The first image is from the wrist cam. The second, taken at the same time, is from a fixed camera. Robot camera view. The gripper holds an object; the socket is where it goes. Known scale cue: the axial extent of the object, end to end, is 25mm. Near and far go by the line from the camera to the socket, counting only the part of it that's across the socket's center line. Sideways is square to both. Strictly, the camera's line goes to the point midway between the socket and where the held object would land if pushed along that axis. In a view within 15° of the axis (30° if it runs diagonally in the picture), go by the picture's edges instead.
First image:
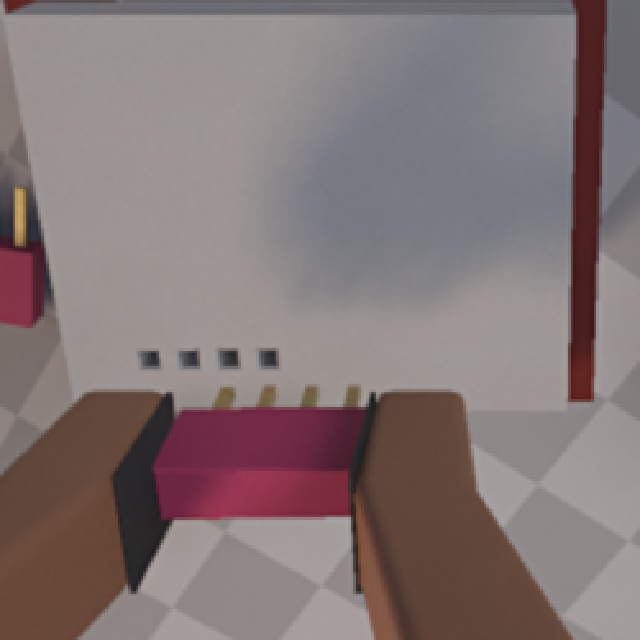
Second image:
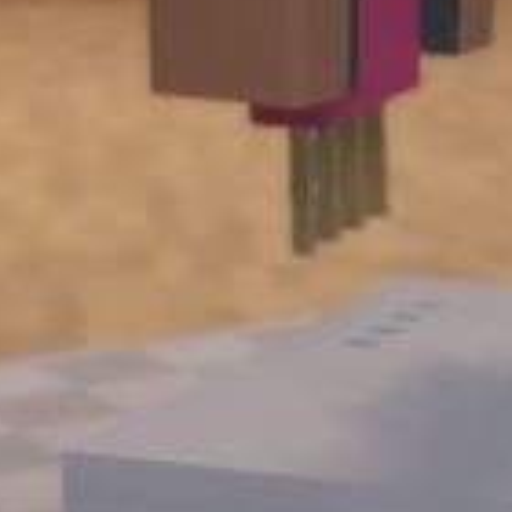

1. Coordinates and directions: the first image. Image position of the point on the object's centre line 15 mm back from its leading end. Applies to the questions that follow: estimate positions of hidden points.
x=273, y=448
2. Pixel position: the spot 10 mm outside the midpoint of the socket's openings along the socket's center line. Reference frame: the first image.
x=190, y=392
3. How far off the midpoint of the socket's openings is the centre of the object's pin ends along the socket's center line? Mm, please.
10 mm
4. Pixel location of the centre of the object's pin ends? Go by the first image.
x=291, y=391
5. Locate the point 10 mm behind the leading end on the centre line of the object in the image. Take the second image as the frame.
x=338, y=113
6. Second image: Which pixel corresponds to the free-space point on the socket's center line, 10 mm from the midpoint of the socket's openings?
x=395, y=207
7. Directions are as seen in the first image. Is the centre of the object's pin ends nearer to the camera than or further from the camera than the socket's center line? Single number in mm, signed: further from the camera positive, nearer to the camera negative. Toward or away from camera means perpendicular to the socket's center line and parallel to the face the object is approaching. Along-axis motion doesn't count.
-6
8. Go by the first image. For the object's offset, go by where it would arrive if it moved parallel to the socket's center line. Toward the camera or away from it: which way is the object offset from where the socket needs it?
Toward
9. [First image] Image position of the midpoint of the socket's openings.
x=208, y=359
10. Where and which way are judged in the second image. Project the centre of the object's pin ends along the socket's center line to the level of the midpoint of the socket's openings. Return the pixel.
x=343, y=353
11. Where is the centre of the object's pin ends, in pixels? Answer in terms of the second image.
x=341, y=234
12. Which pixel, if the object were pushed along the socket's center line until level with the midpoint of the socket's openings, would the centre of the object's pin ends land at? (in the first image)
x=303, y=358
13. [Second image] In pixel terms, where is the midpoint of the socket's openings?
x=397, y=322
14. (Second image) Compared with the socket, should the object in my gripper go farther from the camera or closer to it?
It should go farther from the camera.
